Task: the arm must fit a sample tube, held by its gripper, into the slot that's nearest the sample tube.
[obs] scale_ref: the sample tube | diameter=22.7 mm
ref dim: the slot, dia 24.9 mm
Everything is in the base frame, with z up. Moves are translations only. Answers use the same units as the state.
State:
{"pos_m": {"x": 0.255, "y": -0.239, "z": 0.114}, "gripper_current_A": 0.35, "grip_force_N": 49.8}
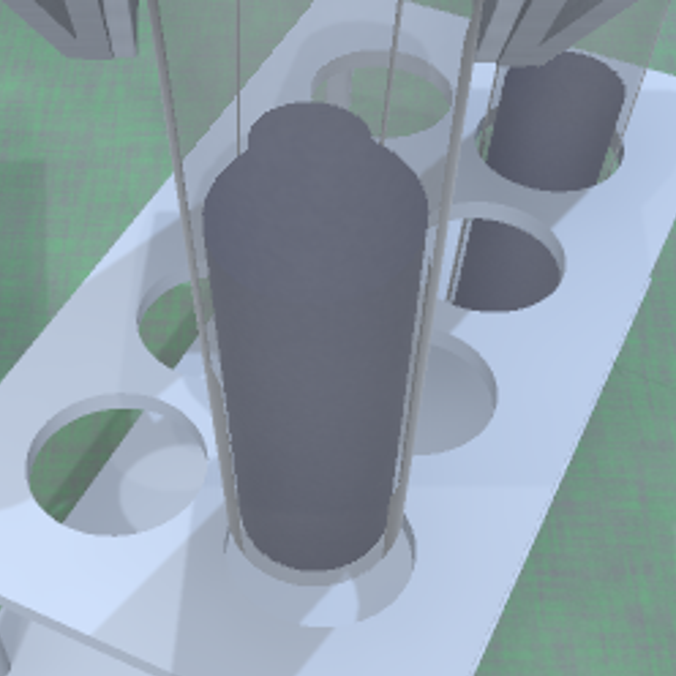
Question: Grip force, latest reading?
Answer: 49.8 N
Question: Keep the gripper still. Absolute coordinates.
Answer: {"x": 0.255, "y": -0.239, "z": 0.114}
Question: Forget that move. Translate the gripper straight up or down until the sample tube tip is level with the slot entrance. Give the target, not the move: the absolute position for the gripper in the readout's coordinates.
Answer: {"x": 0.255, "y": -0.239, "z": 0.112}
